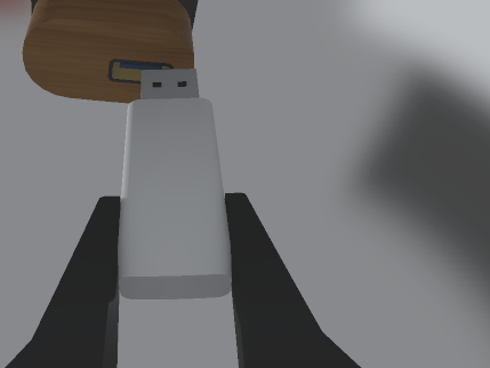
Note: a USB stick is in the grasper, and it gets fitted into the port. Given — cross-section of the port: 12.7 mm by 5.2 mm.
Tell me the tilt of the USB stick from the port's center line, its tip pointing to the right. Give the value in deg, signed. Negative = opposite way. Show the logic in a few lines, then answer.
Tip at (169, 76)
50 mm back along its center line: (174, 270)
If it were straight, that would be at (179, 287)
The difference has a component of 5.0 px to the left
At about 6.59 px/mm, that's 5.0 / 6.59 = 0.8 mm
Its back end leans asin(0.8 / 50) = 1° that way, so its tip points to the right
So: 1
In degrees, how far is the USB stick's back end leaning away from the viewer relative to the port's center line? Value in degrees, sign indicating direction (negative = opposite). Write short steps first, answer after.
Tip at (169, 76)
50 mm back along its center line: (174, 270)
If it were straight, that would be at (179, 287)
The difference has a component of 15.1 px toward the viewer
At about 2.57 px/mm, that's 15.1 / 2.57 = 5.9 mm
Its back end leans asin(5.9 / 50) = 7° that way, so its tip points away from the viewer
So: -7
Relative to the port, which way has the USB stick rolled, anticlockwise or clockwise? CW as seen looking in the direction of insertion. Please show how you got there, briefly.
Across its tip, its midline runs from (142, 77) to (196, 76)
Matched to the port, that would run from (142, 74) to (196, 79)
So it's rolled about 8° anticlockwise
So: Anticlockwise
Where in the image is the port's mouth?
(140, 72)
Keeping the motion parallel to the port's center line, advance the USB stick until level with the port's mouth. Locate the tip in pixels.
(168, 69)
